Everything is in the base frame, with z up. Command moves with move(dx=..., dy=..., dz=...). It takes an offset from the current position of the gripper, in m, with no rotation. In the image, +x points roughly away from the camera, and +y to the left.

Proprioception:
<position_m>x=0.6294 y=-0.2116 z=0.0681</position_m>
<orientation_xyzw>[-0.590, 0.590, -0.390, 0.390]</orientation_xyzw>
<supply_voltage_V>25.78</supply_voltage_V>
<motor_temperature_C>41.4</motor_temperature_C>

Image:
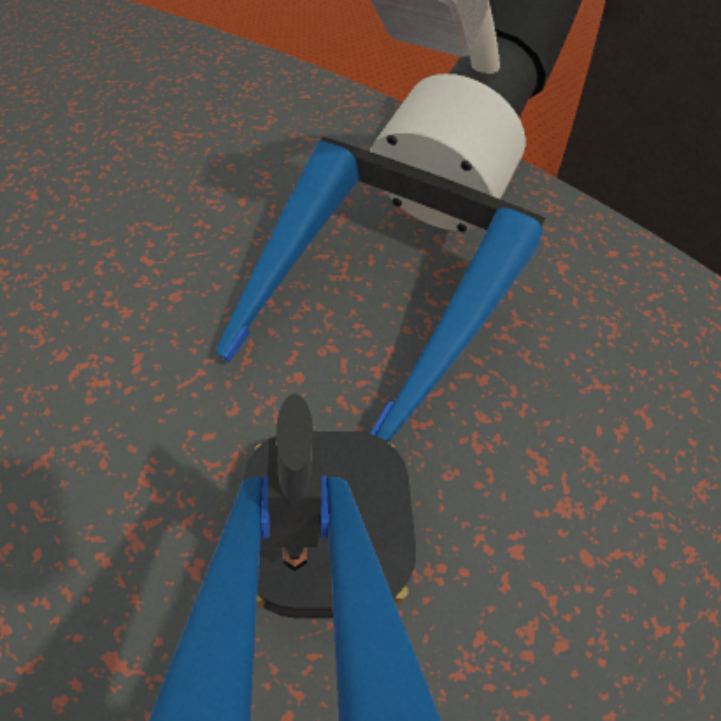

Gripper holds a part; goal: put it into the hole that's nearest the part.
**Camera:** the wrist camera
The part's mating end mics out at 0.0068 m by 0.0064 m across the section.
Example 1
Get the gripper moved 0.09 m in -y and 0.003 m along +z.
move(dx=0.0000, dy=-0.0900, dz=0.0030)
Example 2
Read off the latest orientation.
[-0.590, 0.590, -0.390, 0.390]
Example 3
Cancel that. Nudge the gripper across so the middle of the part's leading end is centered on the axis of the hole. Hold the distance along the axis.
move(dx=0.0036, dy=0.0000, dz=0.0000)
